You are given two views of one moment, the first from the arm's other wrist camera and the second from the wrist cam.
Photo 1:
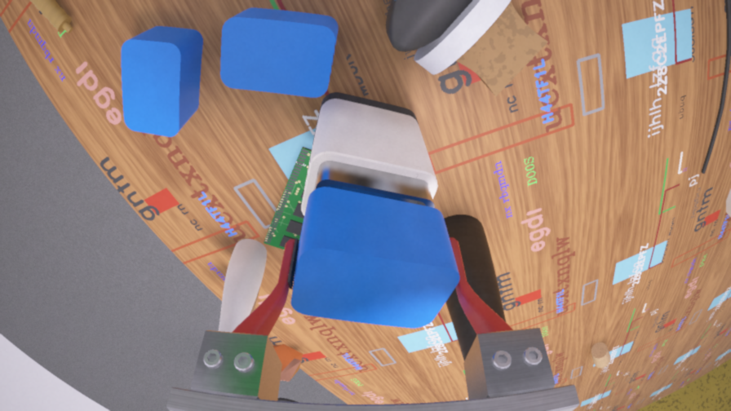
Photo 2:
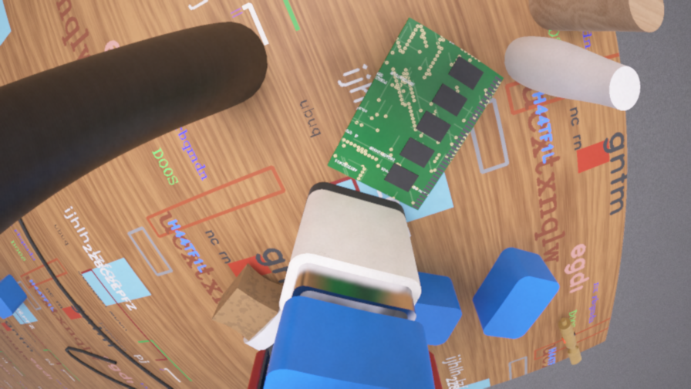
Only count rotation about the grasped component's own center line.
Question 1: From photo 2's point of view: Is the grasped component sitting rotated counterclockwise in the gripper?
No

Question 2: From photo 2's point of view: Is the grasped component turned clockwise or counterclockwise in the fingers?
Clockwise
